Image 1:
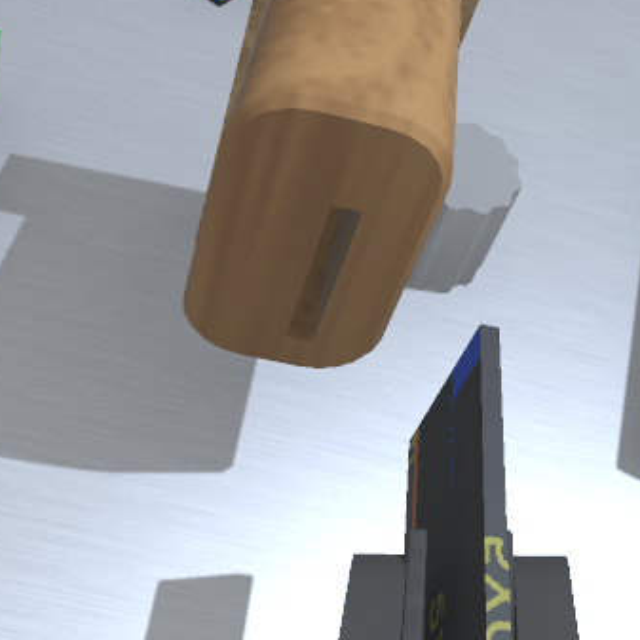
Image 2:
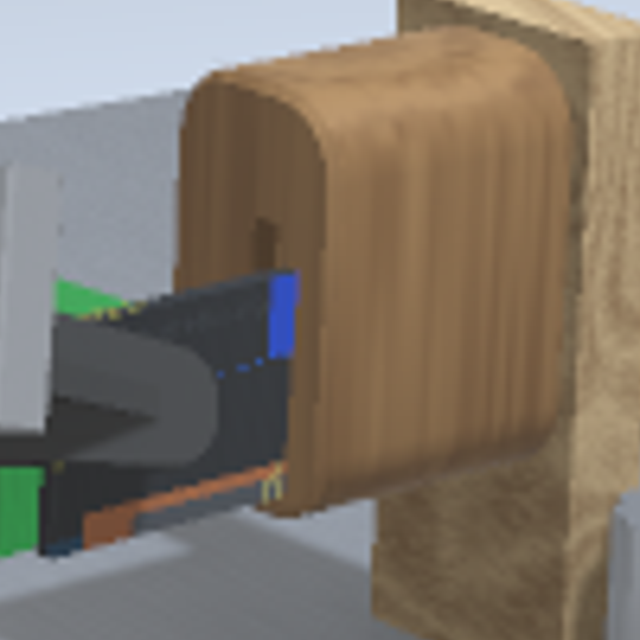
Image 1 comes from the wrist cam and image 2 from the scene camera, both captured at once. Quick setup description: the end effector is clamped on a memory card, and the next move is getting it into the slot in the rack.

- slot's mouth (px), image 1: (321, 277)
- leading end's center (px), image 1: (451, 386)
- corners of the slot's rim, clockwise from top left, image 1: (331, 205), (362, 212), (312, 341), (285, 335)
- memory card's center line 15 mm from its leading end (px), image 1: (450, 532)
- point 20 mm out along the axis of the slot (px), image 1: (291, 444)
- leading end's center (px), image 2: (284, 381)
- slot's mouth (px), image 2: (261, 336)
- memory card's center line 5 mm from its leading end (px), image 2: (248, 390)
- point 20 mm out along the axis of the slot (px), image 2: (116, 369)
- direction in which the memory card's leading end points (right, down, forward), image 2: [0.78, -0.11, 0.62]
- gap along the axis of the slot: 1.14 cm
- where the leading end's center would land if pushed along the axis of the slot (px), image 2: (367, 361)
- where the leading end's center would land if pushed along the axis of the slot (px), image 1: (454, 297)
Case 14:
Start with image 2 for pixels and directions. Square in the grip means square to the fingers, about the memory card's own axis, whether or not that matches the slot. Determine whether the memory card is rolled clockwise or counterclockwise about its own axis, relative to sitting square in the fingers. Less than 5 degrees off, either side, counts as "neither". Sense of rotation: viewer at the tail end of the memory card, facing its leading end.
clockwise
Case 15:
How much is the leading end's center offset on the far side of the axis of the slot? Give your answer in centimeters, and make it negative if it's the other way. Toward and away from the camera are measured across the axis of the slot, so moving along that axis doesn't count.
-1.53
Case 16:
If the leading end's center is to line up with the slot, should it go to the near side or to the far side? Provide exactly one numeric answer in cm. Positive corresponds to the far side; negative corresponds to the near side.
1.53
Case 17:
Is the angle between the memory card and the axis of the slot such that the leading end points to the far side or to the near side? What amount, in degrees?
2 degrees to the far side
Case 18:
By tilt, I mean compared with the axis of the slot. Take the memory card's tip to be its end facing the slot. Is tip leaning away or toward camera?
away
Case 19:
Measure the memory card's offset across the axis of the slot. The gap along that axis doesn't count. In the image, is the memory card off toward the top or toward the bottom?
Bottom
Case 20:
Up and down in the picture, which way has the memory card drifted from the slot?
Down
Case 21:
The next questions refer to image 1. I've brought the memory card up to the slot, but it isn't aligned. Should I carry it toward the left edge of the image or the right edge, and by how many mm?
The left edge, 16.1 mm
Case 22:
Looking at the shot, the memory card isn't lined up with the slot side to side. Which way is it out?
Right
